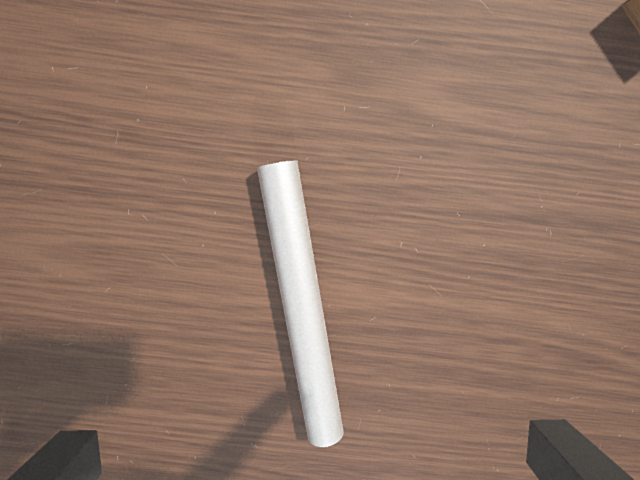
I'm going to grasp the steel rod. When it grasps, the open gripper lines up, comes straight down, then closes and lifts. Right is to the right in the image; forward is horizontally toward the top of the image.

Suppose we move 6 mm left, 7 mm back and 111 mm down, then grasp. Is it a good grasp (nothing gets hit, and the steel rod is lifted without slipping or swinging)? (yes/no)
no

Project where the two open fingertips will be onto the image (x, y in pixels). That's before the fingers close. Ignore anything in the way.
[202, 315] and [400, 311]

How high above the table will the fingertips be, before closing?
20 mm

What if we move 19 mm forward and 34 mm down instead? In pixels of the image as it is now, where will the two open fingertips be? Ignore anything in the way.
[151, 322] and [475, 317]

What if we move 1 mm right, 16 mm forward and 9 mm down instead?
[115, 369] and [516, 361]

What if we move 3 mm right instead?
[111, 451] and [538, 441]

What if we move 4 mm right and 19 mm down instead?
[150, 405] and [506, 397]

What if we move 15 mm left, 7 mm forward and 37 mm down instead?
[111, 356] and [425, 350]

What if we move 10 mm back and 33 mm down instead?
[156, 407] and [470, 400]

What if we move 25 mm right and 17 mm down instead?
[220, 408] and [580, 400]
